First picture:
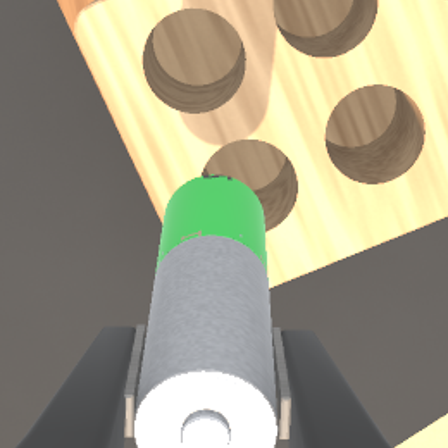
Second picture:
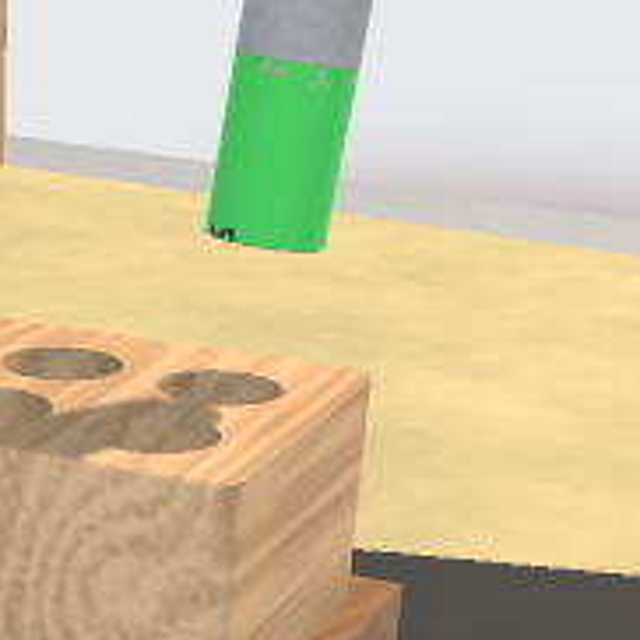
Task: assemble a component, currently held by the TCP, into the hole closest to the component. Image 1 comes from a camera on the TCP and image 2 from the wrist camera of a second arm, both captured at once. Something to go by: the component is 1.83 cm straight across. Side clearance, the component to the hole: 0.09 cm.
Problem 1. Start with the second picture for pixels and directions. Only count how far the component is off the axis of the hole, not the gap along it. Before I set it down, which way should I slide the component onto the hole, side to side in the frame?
Left

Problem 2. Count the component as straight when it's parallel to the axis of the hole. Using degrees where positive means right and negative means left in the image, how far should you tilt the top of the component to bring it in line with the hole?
-6°

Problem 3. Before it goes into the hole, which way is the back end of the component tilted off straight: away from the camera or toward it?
The back end is tilted 5° away from the camera.

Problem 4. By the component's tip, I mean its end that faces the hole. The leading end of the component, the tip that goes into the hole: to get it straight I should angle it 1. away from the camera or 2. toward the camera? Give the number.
1

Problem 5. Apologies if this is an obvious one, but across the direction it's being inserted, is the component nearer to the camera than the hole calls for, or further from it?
nearer

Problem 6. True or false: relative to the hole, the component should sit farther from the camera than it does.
True
